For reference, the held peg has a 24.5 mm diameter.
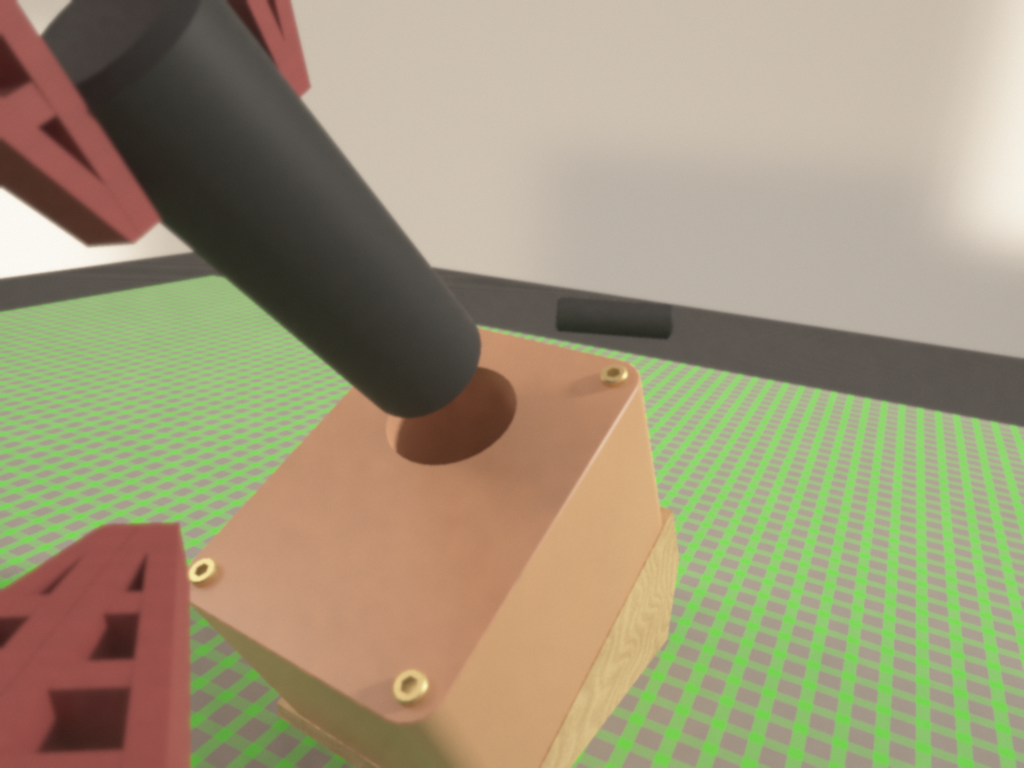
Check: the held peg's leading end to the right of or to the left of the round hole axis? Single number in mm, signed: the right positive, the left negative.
-0.8
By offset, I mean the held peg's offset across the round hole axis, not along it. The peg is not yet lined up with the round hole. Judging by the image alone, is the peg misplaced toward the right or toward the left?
Toward the left
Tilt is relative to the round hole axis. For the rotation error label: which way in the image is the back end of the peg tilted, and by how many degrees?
Left, 14°
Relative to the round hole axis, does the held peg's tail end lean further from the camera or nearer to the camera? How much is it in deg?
Nearer, 12 degrees
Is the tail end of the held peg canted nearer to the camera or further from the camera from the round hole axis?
Nearer
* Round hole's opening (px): [450, 412]
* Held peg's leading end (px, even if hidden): [427, 364]
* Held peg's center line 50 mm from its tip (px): [261, 191]
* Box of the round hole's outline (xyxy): [386, 366, 516, 465]
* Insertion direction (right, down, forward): [0.22, 0.71, 0.67]
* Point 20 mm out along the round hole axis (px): [421, 339]
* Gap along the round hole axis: 13.3 mm
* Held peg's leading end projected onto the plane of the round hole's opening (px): [446, 412]
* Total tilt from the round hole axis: 18 degrees
